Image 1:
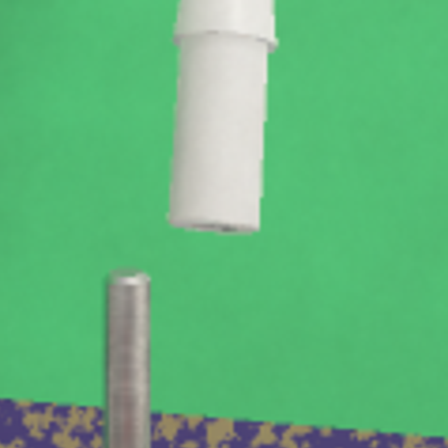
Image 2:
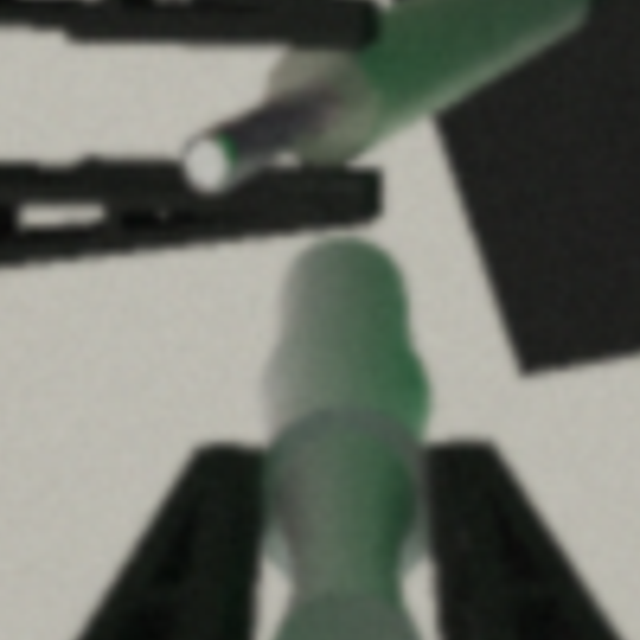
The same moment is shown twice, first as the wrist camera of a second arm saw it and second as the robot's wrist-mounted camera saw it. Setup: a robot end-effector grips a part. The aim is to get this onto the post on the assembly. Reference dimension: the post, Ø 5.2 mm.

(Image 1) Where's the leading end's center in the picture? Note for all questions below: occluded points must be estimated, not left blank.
(213, 227)
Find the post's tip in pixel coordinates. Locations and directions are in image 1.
(126, 272)
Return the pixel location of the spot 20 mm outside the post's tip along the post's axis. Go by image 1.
(126, 87)
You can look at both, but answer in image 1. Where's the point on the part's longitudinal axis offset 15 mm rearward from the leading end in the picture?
(220, 101)
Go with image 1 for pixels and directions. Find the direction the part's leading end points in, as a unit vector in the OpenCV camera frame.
[-0.08, 0.95, -0.32]
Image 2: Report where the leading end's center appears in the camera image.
(343, 299)
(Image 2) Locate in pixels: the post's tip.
(206, 163)
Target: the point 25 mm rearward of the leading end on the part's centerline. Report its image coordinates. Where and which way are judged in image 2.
(344, 415)
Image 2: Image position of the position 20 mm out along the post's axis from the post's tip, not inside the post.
(109, 212)
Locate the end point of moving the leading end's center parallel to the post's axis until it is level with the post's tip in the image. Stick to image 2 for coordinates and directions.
(350, 294)
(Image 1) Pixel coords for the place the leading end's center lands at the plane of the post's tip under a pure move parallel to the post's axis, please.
(213, 243)
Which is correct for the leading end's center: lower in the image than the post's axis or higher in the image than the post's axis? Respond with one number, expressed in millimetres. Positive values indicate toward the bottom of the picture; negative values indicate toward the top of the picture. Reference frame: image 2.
10.0
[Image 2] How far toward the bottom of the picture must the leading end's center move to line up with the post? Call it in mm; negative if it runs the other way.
-10.0
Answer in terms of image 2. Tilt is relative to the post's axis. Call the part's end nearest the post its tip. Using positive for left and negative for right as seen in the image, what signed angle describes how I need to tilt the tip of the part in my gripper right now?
-19°
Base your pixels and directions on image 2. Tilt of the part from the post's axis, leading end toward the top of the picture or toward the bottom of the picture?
up
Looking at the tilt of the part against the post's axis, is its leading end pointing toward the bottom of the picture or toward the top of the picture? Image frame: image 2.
up
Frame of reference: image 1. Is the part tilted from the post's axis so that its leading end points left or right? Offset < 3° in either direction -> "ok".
left
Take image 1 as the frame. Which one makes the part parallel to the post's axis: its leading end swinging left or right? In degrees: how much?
4° right
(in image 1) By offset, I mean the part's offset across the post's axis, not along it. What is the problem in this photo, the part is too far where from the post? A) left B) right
B
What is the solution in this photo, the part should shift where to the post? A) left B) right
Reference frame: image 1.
A
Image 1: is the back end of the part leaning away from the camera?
yes
